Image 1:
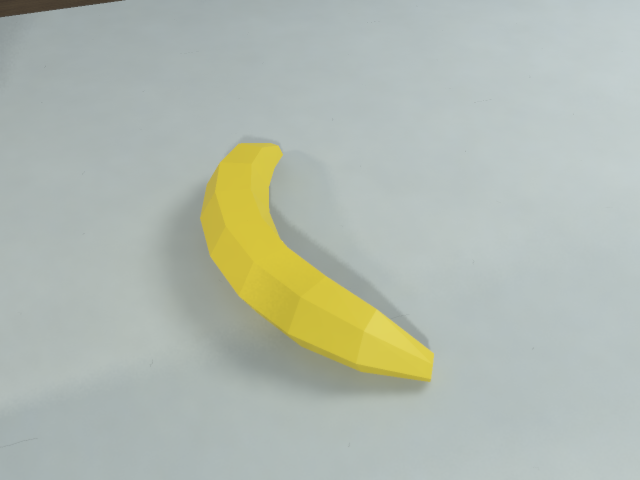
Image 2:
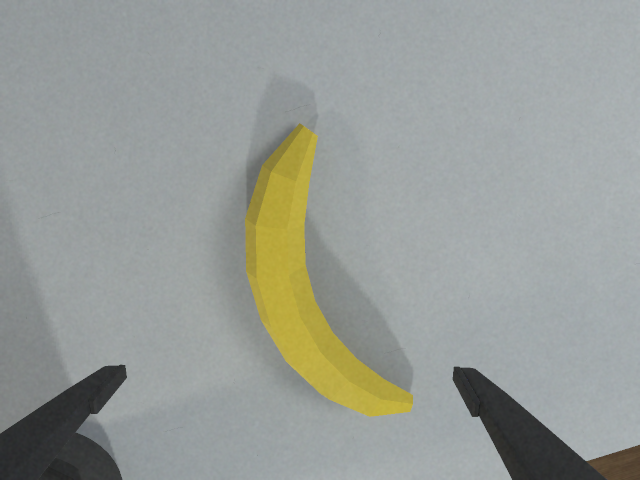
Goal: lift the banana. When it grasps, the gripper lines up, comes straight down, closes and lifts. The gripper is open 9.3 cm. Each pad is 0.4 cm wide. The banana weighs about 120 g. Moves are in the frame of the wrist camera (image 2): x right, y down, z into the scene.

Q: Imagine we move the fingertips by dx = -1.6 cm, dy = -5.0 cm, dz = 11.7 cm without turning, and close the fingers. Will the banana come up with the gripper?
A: Yes.
